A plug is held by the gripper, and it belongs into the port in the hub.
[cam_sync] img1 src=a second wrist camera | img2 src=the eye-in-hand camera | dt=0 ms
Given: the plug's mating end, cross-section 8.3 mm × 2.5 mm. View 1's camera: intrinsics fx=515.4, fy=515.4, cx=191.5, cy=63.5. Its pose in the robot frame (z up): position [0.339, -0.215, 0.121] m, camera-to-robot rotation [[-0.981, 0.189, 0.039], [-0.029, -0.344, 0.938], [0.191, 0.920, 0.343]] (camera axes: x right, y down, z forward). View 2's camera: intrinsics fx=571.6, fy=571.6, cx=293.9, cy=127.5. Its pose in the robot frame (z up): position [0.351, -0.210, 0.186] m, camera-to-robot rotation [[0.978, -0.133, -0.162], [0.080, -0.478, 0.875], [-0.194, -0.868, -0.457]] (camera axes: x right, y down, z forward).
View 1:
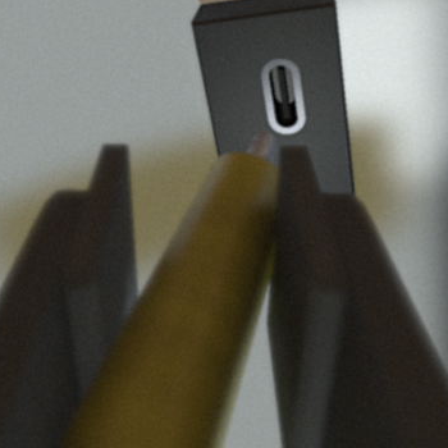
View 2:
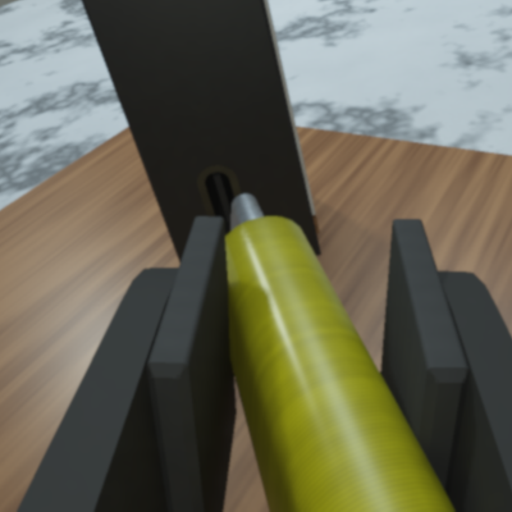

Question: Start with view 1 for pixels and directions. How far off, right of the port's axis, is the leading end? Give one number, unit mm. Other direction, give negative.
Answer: -2.2

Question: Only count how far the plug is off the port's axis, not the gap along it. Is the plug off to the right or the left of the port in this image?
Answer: The left

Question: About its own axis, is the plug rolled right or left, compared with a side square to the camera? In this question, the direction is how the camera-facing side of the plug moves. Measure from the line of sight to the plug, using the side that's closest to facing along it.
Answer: Left

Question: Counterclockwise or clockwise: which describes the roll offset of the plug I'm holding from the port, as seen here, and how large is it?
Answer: Clockwise, 15°.

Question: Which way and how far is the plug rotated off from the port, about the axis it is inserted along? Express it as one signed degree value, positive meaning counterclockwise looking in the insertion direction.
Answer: -15°

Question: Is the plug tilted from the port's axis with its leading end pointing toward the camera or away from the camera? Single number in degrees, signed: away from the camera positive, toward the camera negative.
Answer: -2

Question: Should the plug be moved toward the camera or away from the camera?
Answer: toward the camera

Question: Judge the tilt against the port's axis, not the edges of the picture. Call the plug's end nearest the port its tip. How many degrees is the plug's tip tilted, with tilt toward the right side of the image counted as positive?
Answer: 11°

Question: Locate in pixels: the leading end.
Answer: (262, 162)

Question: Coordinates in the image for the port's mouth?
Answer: (283, 97)

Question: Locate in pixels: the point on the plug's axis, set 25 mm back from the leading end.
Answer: (180, 366)

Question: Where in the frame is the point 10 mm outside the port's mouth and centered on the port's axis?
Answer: (283, 137)

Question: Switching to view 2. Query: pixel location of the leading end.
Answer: (243, 229)

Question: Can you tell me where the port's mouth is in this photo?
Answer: (223, 202)

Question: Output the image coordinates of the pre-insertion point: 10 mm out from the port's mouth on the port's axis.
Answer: (223, 258)

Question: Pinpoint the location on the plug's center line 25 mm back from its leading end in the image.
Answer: (330, 455)

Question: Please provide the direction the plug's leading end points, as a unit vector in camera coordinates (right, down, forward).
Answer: [-0.29, -0.39, 0.87]

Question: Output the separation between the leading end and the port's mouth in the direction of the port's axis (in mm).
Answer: 9.9 mm

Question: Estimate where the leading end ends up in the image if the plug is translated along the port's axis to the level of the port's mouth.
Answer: (240, 177)

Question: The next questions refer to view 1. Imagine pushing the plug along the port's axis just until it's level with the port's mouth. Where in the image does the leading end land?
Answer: (264, 119)
